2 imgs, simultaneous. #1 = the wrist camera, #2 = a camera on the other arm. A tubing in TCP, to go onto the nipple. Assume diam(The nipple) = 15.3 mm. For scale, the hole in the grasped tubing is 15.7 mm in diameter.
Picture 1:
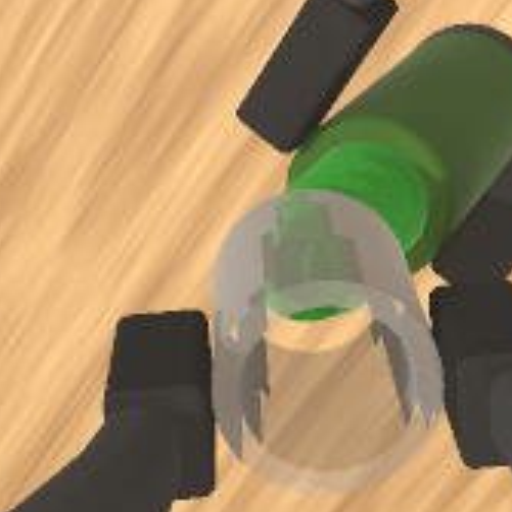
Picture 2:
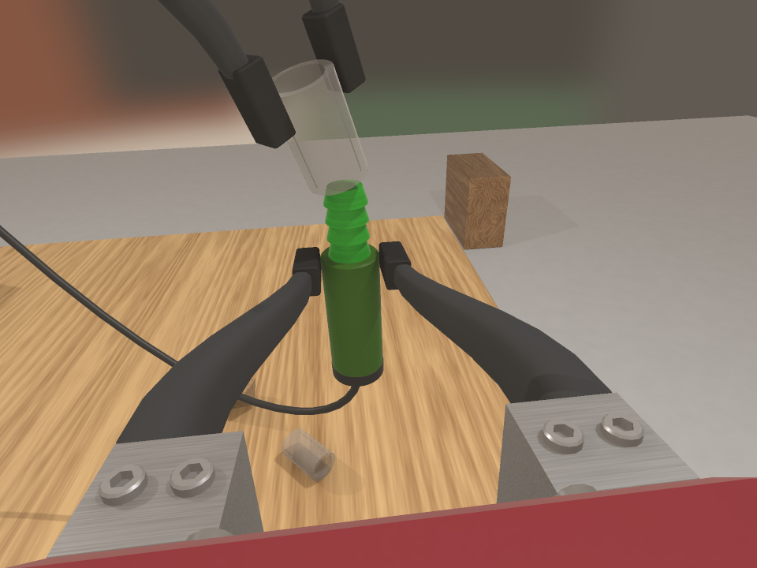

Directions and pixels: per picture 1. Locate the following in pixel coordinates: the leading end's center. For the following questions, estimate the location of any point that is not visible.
x=311, y=282
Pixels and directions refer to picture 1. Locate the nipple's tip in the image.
x=300, y=270
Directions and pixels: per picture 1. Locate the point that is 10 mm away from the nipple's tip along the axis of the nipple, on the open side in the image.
x=268, y=302
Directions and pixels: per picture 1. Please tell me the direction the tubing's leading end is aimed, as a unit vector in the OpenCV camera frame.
[-0.12, -0.35, 0.93]
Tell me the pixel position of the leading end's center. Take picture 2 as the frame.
x=337, y=175
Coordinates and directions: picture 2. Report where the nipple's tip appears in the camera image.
x=344, y=185
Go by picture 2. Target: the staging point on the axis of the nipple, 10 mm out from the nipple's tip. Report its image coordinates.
x=342, y=154
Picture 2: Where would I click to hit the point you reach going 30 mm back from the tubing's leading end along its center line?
x=301, y=85
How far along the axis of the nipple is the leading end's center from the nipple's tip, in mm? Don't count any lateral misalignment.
3.8 mm
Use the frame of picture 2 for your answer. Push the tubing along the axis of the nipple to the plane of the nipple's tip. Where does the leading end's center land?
x=338, y=187
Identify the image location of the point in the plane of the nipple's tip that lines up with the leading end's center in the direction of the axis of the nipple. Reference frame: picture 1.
x=322, y=270
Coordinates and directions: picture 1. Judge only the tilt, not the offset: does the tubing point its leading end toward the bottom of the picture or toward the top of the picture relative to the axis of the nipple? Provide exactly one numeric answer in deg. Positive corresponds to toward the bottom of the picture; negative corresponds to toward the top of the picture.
3
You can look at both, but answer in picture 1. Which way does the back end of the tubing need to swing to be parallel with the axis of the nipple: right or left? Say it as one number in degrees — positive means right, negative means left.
-21
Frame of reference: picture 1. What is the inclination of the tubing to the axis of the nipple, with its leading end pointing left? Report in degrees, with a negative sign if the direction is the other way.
21
